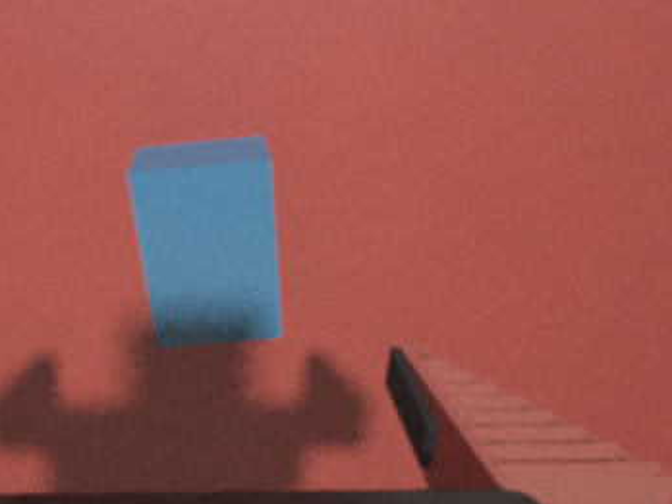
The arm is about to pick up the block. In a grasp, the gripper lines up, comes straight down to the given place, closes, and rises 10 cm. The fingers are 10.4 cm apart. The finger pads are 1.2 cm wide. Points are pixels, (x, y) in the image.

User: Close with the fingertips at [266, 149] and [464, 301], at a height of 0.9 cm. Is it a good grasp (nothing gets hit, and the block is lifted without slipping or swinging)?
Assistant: No
